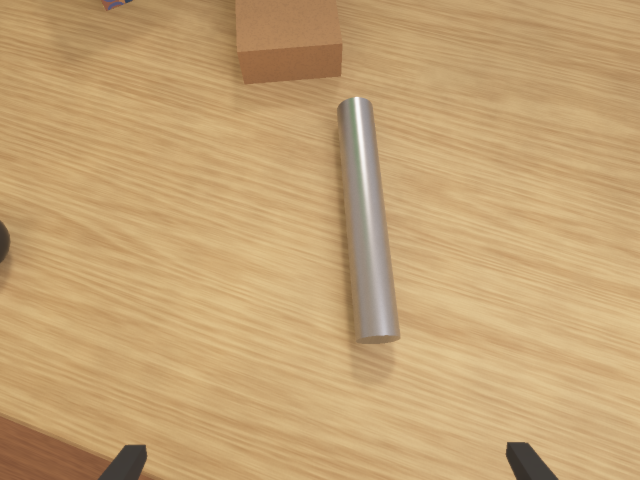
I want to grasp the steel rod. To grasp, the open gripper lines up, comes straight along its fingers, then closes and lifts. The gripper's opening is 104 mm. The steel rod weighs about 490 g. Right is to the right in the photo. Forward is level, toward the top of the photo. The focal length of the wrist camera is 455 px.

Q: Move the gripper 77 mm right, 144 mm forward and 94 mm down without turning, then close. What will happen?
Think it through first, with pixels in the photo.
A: Open fingertips: (365, 181) and (539, 179)
Their height above the table: 10 mm
Way in: a finger hits the steel rod at (365, 190).
Answer: A finger hits the steel rod on the way in.

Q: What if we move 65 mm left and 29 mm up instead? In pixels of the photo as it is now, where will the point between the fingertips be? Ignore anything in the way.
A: (44, 452)

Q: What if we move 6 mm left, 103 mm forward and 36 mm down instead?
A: (311, 195)

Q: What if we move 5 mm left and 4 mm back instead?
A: (307, 464)

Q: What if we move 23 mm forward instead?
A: (325, 368)

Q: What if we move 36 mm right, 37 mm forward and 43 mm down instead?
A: (413, 345)

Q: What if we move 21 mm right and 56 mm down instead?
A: (376, 445)
